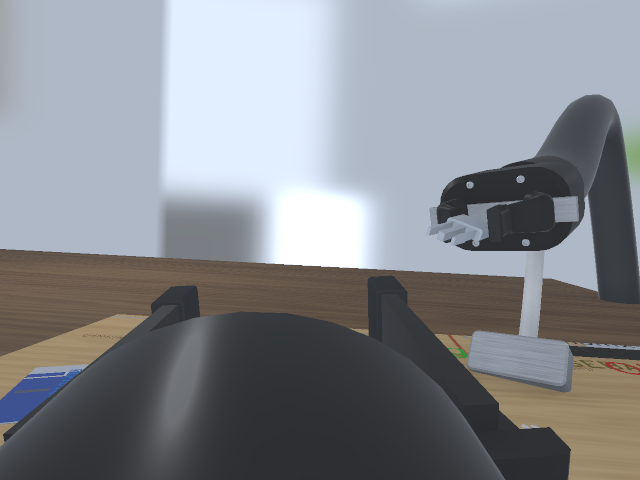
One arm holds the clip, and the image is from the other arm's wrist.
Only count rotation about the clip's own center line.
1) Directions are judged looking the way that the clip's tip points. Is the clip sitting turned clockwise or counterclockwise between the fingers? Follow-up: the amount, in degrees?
counterclockwise, 23.2 deg
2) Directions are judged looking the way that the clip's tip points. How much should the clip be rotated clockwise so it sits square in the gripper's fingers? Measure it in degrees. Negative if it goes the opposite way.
+23.2
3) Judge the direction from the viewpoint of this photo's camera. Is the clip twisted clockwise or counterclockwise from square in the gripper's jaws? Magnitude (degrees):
clockwise, 23.2 deg
